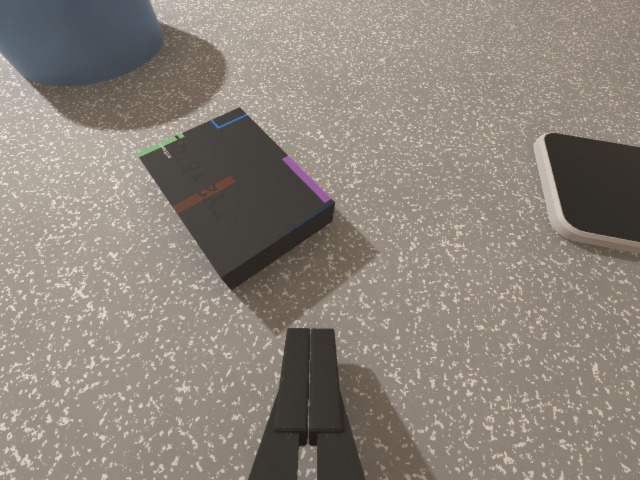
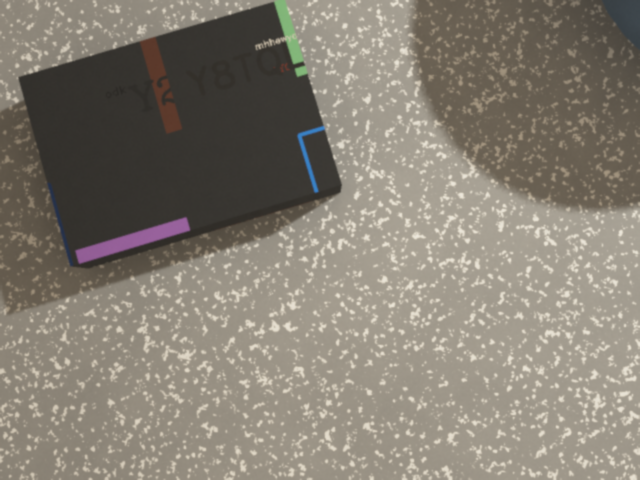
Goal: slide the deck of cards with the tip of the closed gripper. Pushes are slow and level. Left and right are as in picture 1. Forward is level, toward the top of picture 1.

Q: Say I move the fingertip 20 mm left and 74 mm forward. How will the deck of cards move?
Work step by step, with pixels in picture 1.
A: The push goes from [310, 334] to [274, 186].
In picture 1, it goes mostly up.
The center of mass is at [236, 188].
The push's line passes right of the center of mass.
Pushing up, right of the center of mass, turns it counterclockwise.
Answer: It slides, and turns counterclockwise by about 15° (seen from above).

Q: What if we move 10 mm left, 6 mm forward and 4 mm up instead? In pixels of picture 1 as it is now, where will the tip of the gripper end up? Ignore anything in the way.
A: [286, 316]

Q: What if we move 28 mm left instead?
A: [238, 334]
